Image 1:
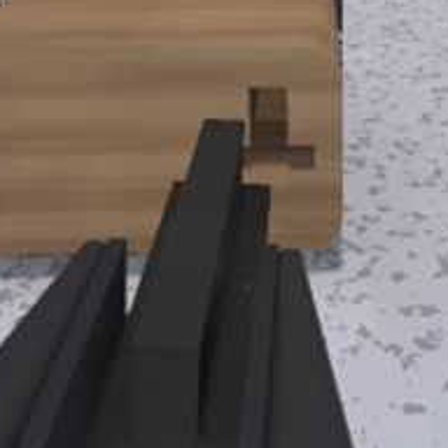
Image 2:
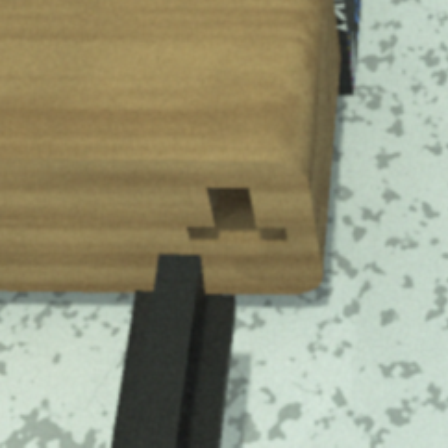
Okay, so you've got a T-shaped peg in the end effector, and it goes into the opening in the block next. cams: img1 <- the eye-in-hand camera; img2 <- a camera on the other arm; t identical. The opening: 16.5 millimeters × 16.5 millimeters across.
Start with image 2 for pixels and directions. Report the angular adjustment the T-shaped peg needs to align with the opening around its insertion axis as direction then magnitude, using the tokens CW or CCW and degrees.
CCW 3.6
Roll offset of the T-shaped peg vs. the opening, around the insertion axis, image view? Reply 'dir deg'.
cw 3.6
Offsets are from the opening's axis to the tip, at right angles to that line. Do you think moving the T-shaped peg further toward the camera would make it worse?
No
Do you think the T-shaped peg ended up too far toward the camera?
No
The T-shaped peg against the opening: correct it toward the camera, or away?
toward the camera
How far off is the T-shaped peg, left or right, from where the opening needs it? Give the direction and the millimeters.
6.7 mm left
